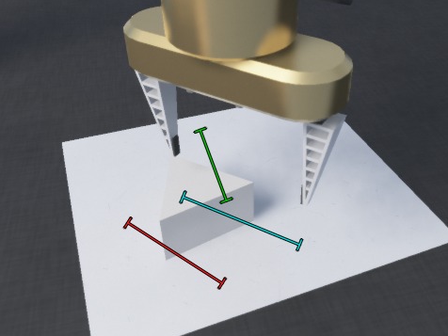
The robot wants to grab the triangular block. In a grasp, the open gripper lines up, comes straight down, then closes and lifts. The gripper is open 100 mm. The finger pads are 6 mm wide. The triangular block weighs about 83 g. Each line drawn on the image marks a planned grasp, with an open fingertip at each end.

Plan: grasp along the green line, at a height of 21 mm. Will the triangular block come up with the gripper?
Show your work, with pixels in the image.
Open fingertips: (200, 130) and (226, 200)
Way in: a finger hits the triangular block at (228, 181).
Answer: No.
